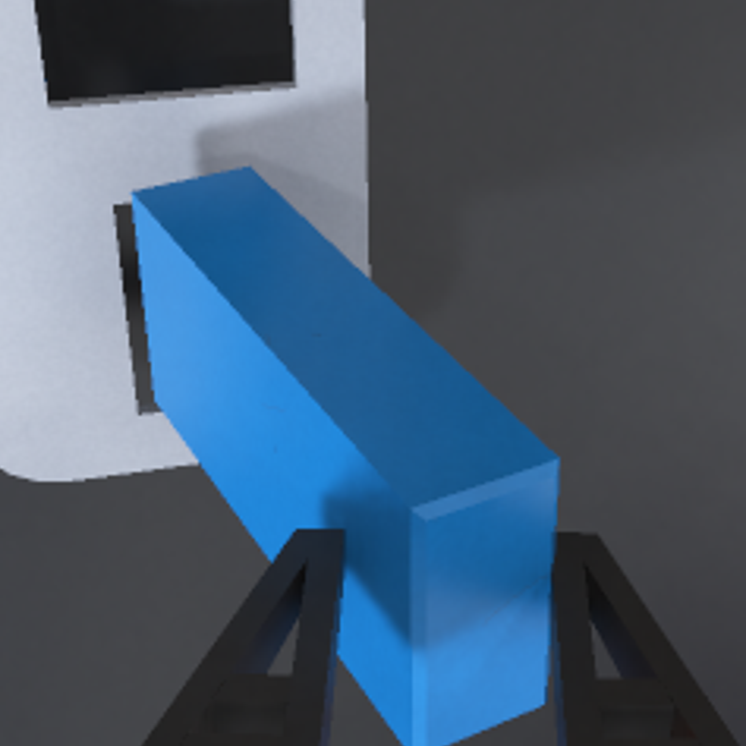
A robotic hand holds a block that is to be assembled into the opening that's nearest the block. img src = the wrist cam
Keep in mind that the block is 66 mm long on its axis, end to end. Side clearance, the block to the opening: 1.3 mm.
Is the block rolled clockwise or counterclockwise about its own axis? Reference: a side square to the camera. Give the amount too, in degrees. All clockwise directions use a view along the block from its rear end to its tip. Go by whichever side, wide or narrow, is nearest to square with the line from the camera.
31° clockwise

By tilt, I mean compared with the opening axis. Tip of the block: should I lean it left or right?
Right.

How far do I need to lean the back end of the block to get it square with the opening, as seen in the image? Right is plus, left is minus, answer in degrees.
-15°

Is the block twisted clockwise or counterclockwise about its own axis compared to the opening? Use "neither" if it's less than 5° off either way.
neither

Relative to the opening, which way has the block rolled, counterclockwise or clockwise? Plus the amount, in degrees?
0°

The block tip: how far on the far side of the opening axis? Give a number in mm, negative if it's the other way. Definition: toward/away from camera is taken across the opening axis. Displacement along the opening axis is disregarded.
-8

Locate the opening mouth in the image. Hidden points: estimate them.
(194, 306)

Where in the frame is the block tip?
(198, 282)

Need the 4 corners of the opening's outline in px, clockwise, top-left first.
(113, 204), (253, 190), (267, 398), (137, 415)

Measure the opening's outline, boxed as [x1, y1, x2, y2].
[113, 190, 267, 415]

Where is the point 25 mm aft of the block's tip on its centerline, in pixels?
(286, 385)

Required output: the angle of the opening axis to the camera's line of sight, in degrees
31

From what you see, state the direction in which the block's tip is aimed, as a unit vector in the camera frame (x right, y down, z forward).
[-0.50, -0.46, 0.73]

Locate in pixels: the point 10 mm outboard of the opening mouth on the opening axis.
(203, 348)

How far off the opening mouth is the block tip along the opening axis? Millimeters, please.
8 mm

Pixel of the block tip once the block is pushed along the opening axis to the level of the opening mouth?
(190, 250)
